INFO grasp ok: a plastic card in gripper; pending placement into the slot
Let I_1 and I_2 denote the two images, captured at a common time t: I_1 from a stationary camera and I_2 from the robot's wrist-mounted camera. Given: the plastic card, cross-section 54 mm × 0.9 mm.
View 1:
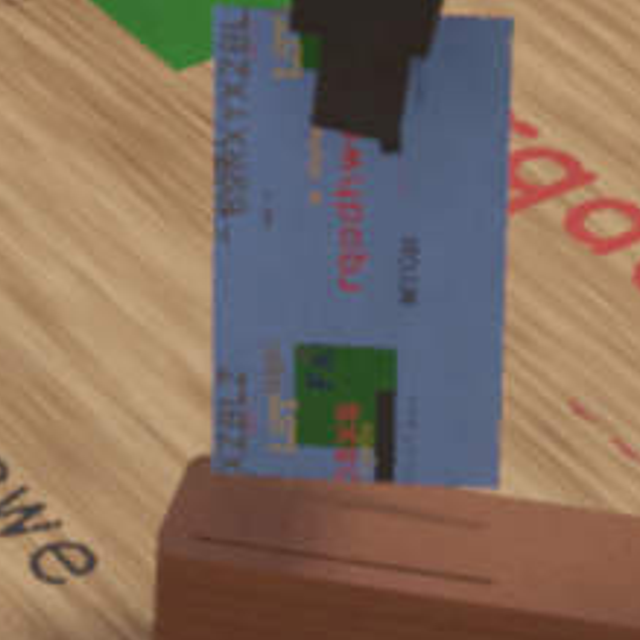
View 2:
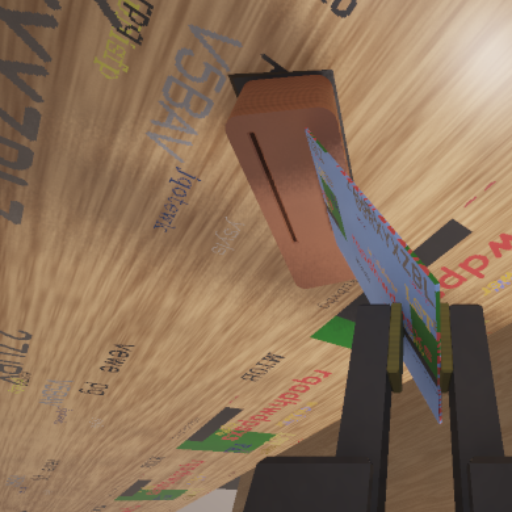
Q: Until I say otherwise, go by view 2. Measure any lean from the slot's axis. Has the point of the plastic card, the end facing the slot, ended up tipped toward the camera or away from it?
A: Away from it
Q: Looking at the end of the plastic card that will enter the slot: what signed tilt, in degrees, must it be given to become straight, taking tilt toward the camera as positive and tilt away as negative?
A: 10°
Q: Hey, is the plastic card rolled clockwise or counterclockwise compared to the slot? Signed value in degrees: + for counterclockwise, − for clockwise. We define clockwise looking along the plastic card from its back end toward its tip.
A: 0
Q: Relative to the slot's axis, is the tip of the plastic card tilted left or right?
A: left
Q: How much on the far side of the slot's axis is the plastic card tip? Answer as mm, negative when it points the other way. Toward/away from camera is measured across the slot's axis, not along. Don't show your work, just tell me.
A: -7
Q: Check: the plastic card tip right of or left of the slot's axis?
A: right
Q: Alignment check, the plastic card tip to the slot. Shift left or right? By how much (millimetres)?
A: left, 18 mm
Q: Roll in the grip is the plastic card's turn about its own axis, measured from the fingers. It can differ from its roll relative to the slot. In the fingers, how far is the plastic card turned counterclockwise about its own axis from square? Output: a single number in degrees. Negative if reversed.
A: 3
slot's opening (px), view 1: (342, 557)
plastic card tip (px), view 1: (354, 480)
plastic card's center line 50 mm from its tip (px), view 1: (359, 212)
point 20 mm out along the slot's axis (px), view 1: (349, 463)
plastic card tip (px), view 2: (323, 193)
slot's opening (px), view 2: (276, 196)
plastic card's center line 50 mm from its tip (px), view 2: (372, 267)
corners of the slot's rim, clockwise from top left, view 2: (249, 136), (254, 135), (296, 241), (293, 241)
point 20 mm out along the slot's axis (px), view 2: (271, 228)
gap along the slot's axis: 5 mm
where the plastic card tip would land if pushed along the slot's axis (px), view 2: (323, 186)
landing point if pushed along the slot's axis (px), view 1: (353, 503)
